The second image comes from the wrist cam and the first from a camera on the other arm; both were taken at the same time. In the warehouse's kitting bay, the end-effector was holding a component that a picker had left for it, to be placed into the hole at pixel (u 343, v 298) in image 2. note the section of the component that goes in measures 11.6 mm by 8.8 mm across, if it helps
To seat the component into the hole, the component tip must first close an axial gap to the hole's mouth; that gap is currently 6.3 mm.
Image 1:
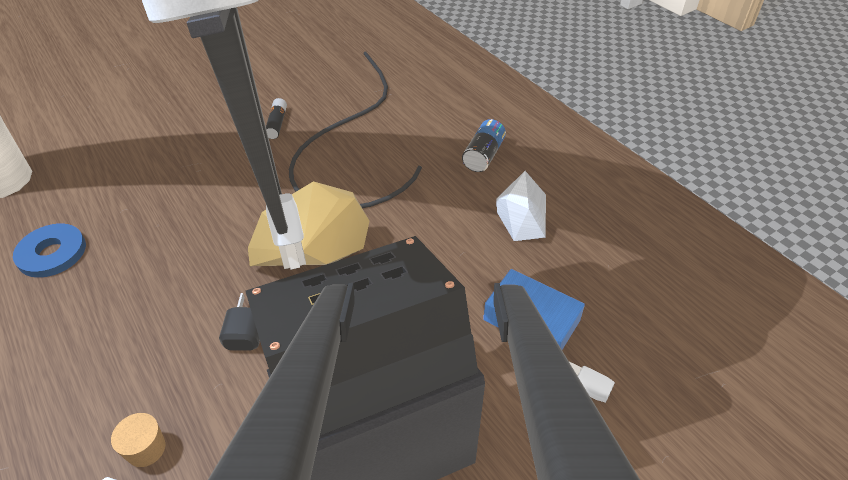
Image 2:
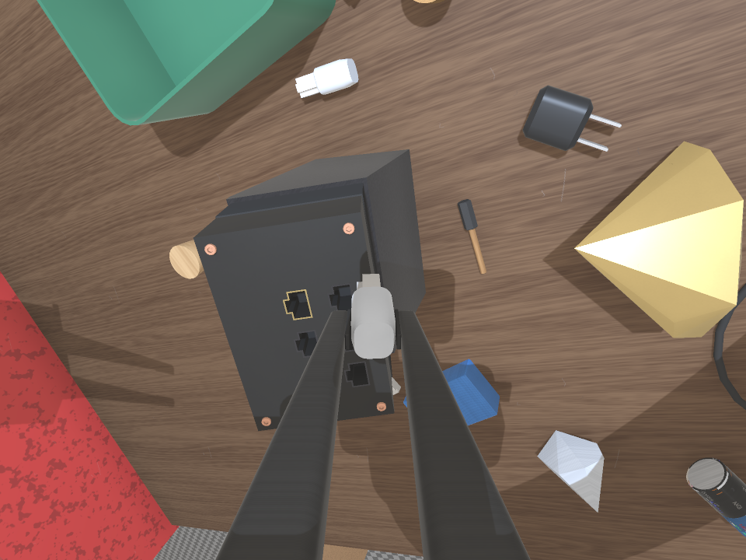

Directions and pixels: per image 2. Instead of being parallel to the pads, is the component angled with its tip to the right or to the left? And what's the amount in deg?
2° left
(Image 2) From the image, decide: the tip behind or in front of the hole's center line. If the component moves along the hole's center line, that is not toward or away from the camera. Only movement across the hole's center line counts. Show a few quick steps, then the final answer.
Image 2: tip at (370, 287), hole at (343, 298)
Image 1: tip at (295, 264), hole at (314, 280)
Let g be the gap along the axis, d the offset away from image 2's camera, and s the offset to the right in image 2
s ≈ 10.7 mm
In image 2 it looks -5.7 mm out along the axis: 0.45 g + 0.89 d - 0.06 s = -5.7
In image 1 it looks 11.2 mm out along the axis: 0.88 g - 0.05 d + 0.48 s = 11.2
Solving: g = 6.4 mm, d = -8.9 mm
So: In front
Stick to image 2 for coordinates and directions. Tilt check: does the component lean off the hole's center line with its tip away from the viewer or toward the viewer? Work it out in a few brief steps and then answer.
If it were straight, the component would be seen about 25° from end-on
It's seen about 27° from end-on
Its tail end leans 27 - 25 = 2° away from the viewer, so its tip points toward the viewer
So: Toward
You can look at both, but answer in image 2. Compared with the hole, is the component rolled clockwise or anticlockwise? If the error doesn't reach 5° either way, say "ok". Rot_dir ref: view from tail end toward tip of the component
Clockwise
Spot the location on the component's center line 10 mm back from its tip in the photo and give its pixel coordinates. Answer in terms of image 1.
(291, 247)
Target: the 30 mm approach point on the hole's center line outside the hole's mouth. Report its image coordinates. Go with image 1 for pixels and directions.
(300, 230)
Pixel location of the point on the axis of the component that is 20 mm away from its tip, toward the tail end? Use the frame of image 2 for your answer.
(372, 312)
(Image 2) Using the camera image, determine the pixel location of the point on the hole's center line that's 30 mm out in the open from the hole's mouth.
(339, 336)
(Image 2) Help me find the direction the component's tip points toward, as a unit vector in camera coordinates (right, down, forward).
[-0.03, -0.43, 0.90]
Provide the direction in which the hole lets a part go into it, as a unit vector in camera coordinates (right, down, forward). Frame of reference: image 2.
[-0.01, -0.40, 0.91]
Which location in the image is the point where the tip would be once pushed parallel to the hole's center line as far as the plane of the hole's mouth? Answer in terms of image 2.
(370, 280)
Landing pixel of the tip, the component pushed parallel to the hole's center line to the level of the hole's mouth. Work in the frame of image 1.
(297, 274)
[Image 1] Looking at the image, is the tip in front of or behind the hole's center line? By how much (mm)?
11.7 mm behind
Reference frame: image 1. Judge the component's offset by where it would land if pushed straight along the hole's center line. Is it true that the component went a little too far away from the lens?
Yes
